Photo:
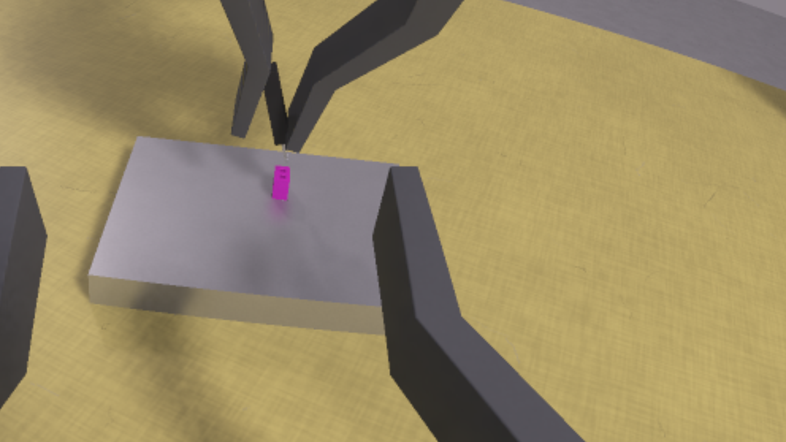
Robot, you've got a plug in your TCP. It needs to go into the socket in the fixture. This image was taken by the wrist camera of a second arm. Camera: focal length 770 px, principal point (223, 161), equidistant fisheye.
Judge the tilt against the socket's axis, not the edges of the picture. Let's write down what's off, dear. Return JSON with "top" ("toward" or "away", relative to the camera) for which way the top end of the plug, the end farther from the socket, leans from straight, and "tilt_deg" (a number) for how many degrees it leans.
{"top": "away", "tilt_deg": 3}

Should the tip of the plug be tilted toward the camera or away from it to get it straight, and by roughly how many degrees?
Away from the camera, 3°

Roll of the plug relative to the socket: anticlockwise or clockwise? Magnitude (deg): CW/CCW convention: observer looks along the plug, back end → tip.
Can't tell exactly from this view: probably between 37 degrees clockwise and 9 degrees anticlockwise. I'd look again from closer, or from another side.

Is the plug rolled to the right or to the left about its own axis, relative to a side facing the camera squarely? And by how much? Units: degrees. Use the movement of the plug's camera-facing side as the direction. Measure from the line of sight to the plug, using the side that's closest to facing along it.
Unclear from this view: probably between 36 degrees left and 10 degrees right. I'd look again from closer, or from another side.

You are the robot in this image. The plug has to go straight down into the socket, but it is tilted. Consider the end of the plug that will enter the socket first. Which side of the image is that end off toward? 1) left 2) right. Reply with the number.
2

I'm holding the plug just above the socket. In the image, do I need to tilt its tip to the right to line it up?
No

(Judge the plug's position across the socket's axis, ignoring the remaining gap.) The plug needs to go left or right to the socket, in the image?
Left

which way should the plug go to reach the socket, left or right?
left

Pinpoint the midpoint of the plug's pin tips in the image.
(286, 159)

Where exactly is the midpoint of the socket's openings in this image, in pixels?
(282, 173)

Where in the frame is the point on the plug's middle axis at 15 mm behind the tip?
(277, 114)

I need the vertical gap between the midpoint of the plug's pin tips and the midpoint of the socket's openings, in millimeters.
5.0

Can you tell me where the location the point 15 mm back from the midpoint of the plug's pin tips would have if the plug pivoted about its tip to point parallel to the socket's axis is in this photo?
(292, 115)

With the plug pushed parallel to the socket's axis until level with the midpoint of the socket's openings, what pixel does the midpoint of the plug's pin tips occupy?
(284, 173)
